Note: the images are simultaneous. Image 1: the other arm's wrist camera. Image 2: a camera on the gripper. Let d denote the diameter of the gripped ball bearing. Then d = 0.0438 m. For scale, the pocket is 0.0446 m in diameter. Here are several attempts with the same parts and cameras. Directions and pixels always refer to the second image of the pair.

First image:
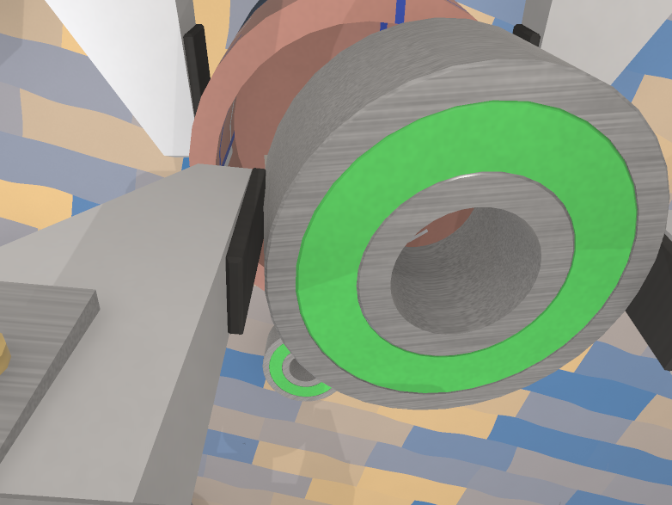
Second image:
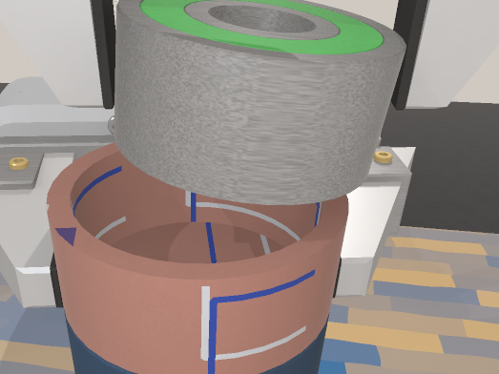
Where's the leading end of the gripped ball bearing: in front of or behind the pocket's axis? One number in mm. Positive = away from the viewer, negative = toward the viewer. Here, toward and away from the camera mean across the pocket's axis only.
3.0
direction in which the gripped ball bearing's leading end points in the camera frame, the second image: [-0.11, 0.80, 0.59]
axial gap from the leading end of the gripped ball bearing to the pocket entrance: 7.8 mm

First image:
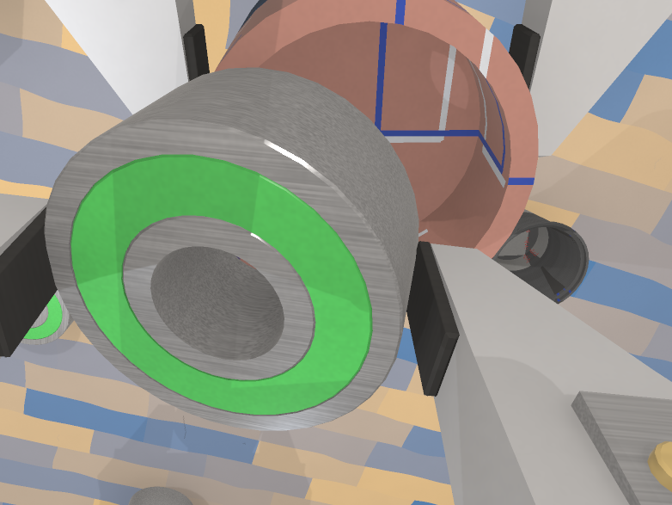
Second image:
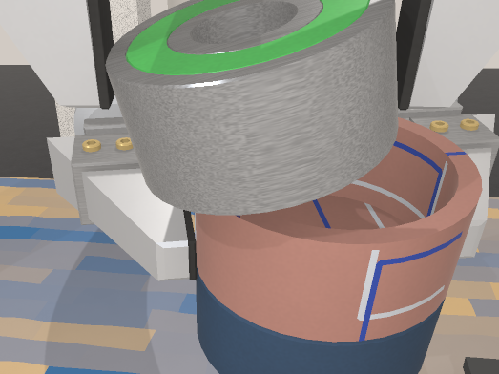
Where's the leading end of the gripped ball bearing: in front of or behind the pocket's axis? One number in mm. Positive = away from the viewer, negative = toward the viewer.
-7.2
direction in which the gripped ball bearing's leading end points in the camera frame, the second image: [0.23, 0.74, 0.63]
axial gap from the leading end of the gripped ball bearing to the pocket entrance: 6.8 mm

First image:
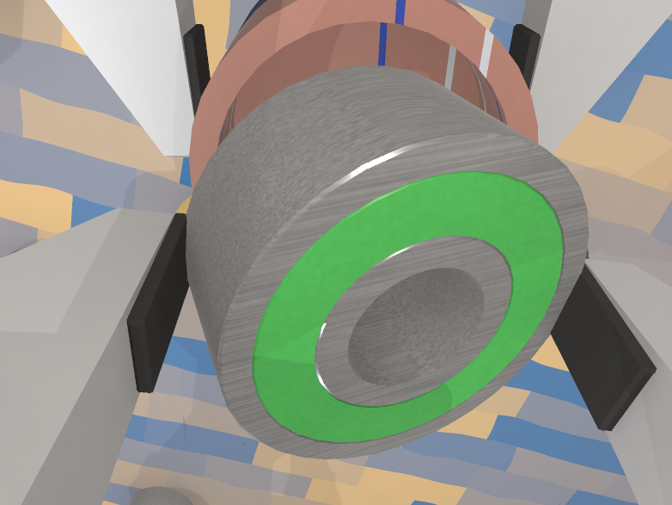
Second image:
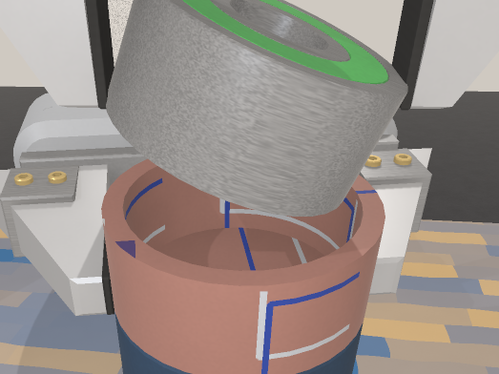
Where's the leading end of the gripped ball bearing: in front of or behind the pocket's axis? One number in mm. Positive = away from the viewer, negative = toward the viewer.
-1.9
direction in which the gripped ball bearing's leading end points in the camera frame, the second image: [-0.36, 0.74, 0.58]
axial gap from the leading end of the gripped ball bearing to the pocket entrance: 12.8 mm

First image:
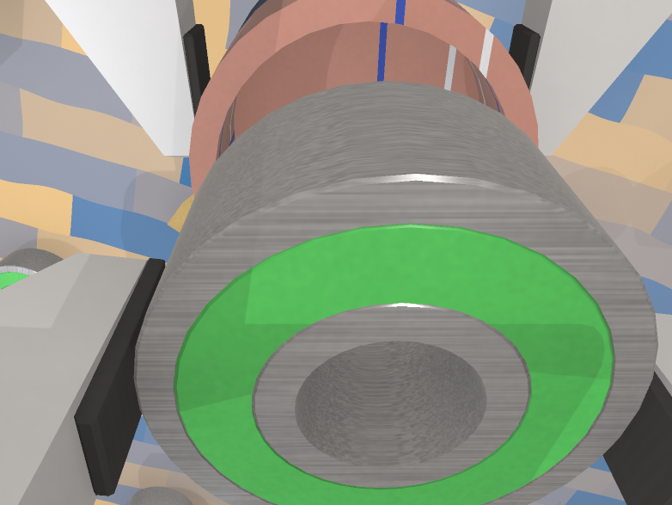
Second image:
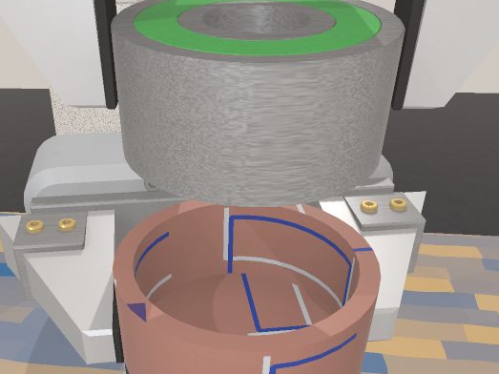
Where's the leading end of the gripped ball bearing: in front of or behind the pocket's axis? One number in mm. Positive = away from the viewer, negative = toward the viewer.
0.0
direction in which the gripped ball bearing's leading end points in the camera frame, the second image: [0.00, 0.79, 0.62]
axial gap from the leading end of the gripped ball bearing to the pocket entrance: 24.5 mm

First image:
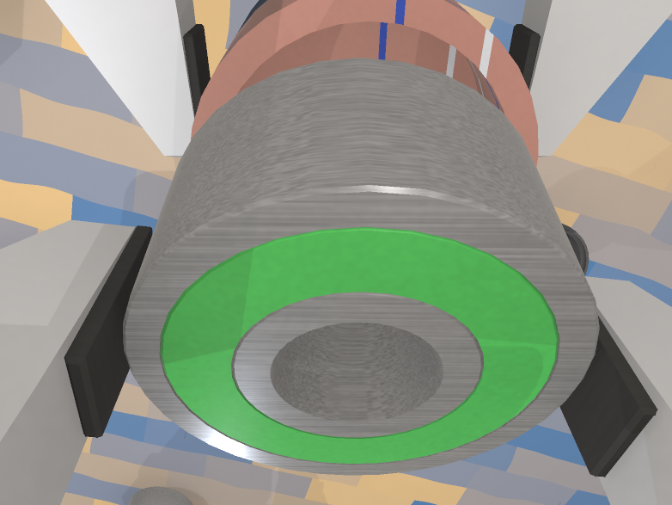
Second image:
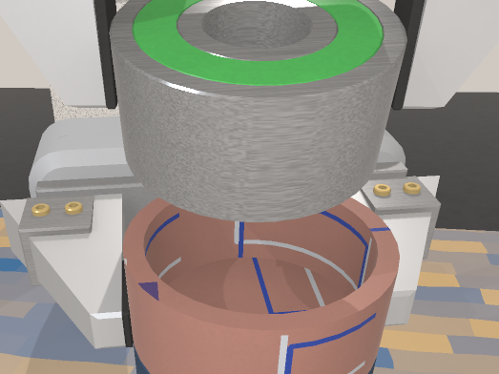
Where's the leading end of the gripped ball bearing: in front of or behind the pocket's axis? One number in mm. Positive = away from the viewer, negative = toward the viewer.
1.4
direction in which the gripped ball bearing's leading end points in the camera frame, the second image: [0.00, 0.68, 0.74]
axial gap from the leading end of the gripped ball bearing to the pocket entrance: 19.6 mm

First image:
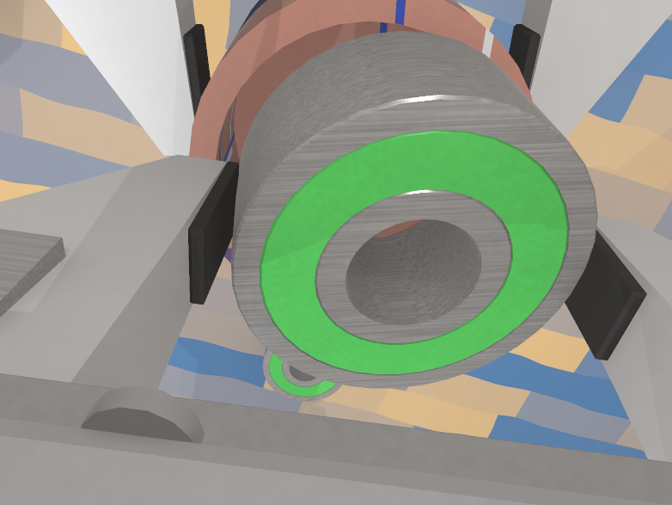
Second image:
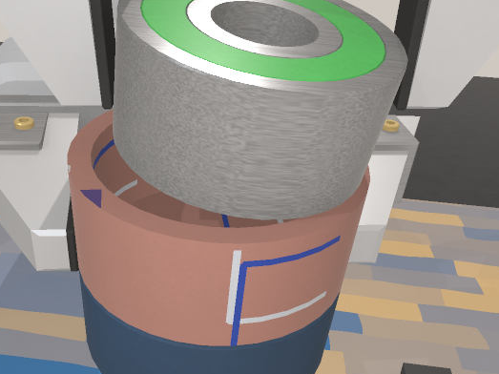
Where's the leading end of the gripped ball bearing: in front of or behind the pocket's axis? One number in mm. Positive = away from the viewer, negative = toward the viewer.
0.9
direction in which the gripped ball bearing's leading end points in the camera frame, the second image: [-0.15, 0.70, 0.70]
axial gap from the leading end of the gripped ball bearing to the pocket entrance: 2.6 mm
